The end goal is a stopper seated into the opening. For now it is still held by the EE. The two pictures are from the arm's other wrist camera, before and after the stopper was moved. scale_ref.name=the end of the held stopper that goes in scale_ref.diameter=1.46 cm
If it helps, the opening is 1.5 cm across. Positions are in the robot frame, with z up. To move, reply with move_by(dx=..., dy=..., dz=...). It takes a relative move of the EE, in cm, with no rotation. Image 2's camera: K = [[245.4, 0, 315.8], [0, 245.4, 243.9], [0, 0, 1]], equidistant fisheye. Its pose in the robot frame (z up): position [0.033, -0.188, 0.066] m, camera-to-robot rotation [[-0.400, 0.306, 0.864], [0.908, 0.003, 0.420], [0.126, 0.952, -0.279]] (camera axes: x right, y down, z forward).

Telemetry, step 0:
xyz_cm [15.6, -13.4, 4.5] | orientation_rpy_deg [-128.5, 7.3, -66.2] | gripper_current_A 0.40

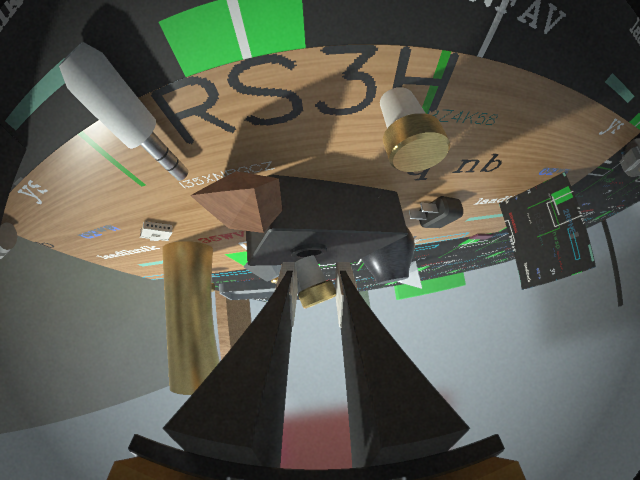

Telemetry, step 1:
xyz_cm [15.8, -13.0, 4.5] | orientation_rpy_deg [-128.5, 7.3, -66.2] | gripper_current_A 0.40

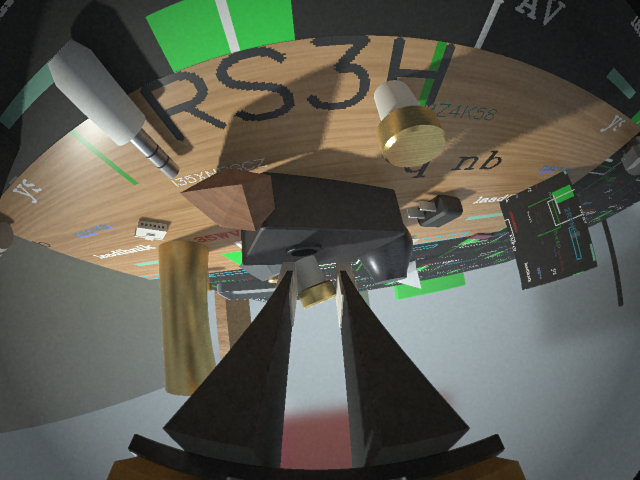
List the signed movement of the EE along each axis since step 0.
[0.2, 0.4, 0.0]
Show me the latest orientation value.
[-128.5, 7.3, -66.2]
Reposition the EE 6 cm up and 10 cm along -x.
move_by(dx=-10.0, dy=0.0, dz=6.0)
